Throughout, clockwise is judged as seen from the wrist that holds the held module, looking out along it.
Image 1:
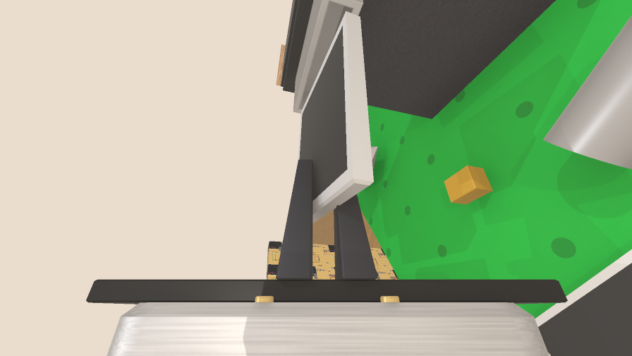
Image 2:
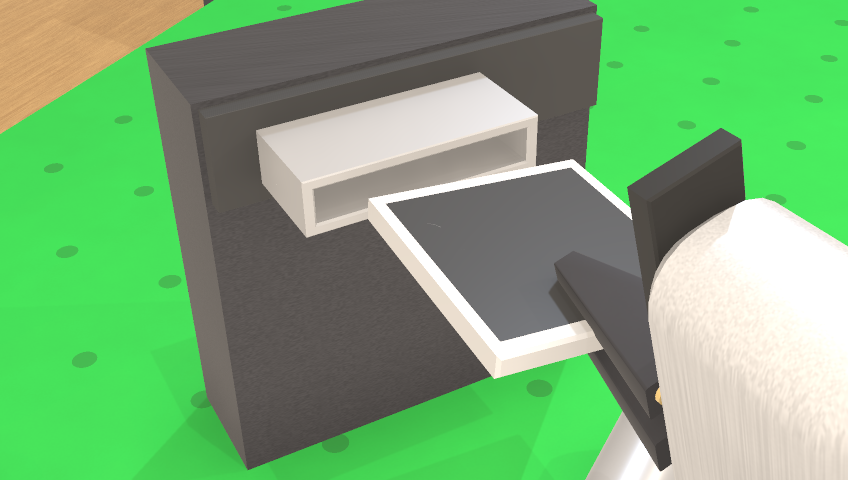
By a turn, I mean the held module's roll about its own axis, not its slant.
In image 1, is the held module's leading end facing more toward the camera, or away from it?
Away

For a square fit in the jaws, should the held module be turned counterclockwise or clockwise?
Counterclockwise

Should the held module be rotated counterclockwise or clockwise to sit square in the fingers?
Counterclockwise
